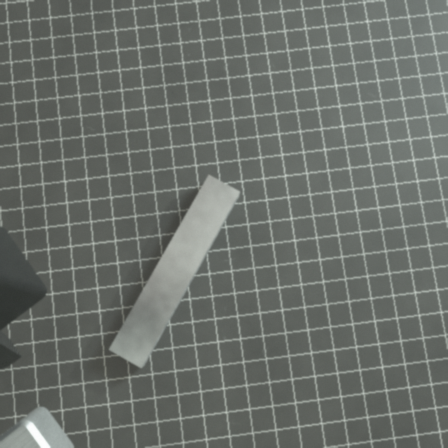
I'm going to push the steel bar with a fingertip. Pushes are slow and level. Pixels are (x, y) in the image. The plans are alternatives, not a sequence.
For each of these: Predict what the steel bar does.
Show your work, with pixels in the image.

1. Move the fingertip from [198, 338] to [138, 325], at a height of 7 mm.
Center of mass: [176, 269]
Looking along the push, its line passes 56 mm left of the center of mass.
Pushing on the left turns it clockwise.
Answer: It slides, and turns clockwise by about 20° (seen from above).

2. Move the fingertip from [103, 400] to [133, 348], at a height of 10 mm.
Center of mass: [176, 269]
Looking along the push, its line passes 1 mm right of the center of mass.
That leaves almost no lever to turn it.
Answer: It slides along with almost no turn.

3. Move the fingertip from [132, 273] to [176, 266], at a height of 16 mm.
Center of mass: [176, 269]
Looking along the push, its line passes 2 mm left of the center of mass.
That leaves almost no lever to turn it.
Answer: It slides along with almost no turn.

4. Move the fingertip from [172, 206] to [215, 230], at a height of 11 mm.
Center of mass: [176, 269]
Looking along the push, its line passes 49 mm left of the center of mass.
Pushing on the left turns it clockwise.
Answer: It slides, and turns clockwise by about 20° (seen from above).

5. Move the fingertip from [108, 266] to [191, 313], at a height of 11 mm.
Center of mass: [176, 269]
Looking along the push, its line passes 27 mm right of the center of mass.
Pushing on the right turns it counterclockwise.
Answer: It slides, and turns counterclockwise by about 35° (seen from above).

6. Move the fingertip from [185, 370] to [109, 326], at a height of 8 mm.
Center of mass: [176, 269]
Looking along the push, its line passes 74 mm left of the center of mass.
Pushing on the left turns it clockwise.
Answer: It slides, and turns clockwise by about 25° (seen from above).

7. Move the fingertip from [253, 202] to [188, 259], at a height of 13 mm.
Center of mass: [176, 269]
The line of the push goes through the center of mass.
The fingertip meets that side 70° from head-on, so it slides along it, and the force ends up right of the center of mass.
That turns it counterclockwise.
Answer: It slides, and turns counterclockwise by about 15° (seen from above).

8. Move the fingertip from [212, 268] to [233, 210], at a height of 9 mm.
Center of mass: [176, 269]
Looking along the push, its line passes 30 mm right of the center of mass.
The fingertip meets that side 81° from head-on, so it slides along it, and the force ends up near the center of mass.
Answer: It slides along with almost no turn.
